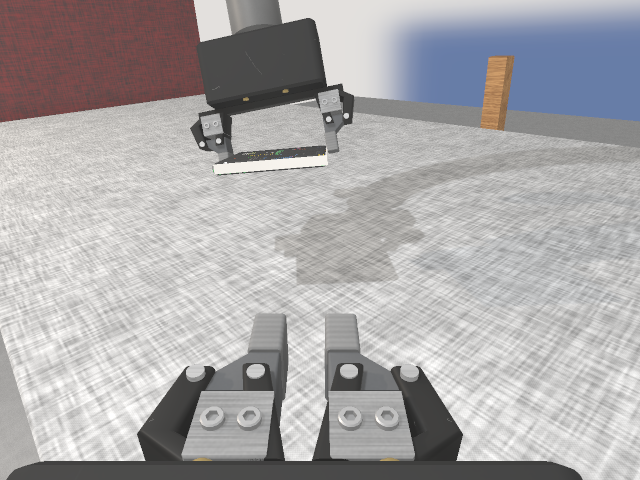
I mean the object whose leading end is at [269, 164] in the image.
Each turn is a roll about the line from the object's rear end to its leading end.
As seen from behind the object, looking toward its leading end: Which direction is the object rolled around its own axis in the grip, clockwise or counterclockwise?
Counterclockwise
